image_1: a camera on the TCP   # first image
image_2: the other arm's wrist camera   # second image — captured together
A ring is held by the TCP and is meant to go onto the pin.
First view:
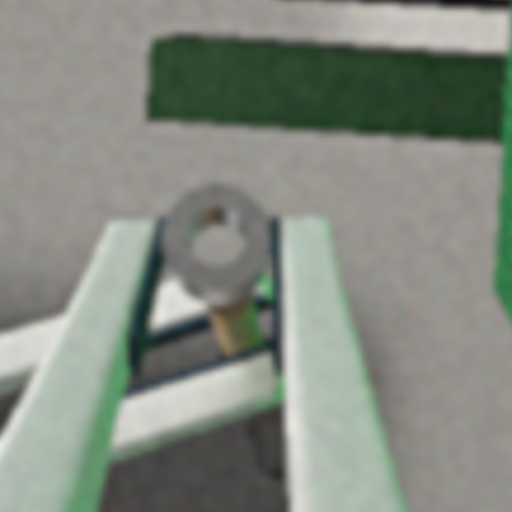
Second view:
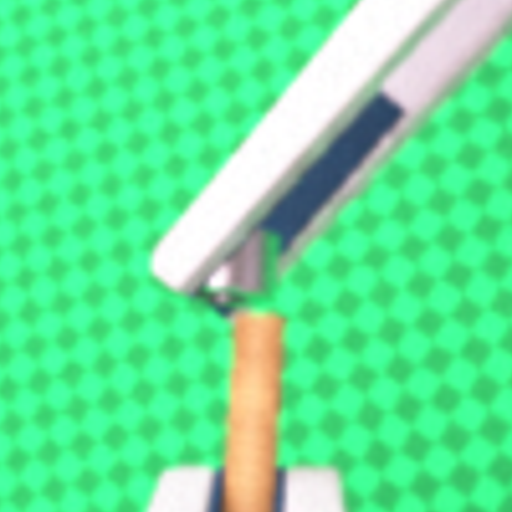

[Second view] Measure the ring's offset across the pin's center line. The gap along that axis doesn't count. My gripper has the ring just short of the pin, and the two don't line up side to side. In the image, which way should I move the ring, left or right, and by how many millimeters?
Right, 5.4 mm
